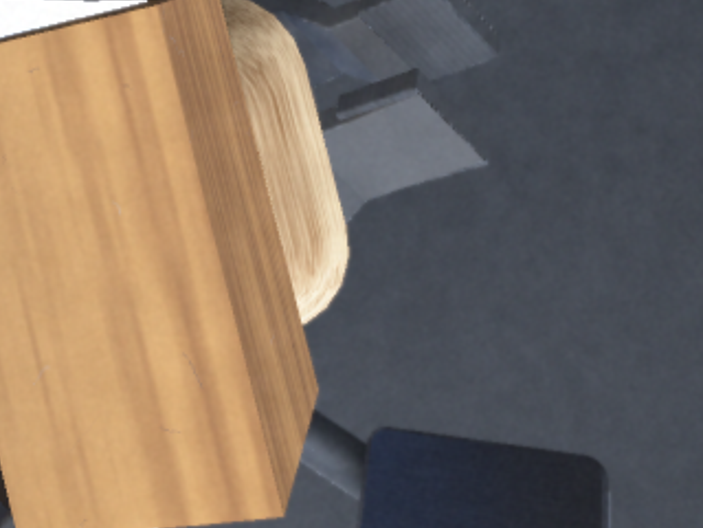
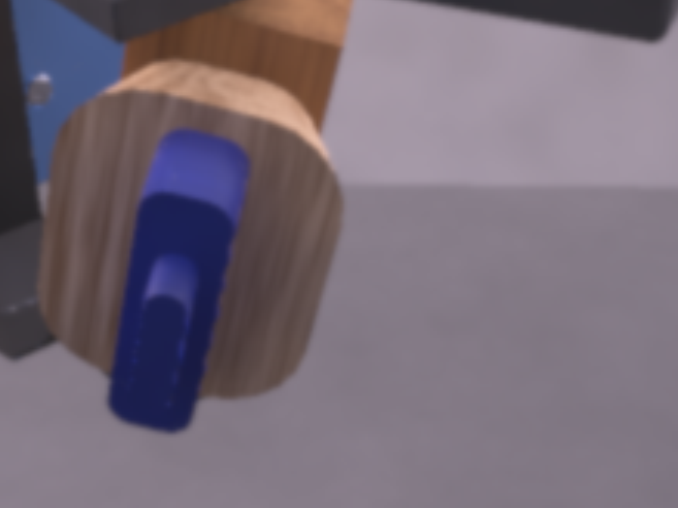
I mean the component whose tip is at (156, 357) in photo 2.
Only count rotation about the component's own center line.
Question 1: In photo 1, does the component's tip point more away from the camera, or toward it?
away

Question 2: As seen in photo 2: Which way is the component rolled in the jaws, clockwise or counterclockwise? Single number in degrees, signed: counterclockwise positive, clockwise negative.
-13

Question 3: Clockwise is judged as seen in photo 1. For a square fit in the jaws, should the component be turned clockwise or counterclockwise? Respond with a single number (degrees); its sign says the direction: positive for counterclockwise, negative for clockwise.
-13

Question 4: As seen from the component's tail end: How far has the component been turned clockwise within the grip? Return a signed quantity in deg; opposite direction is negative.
-13
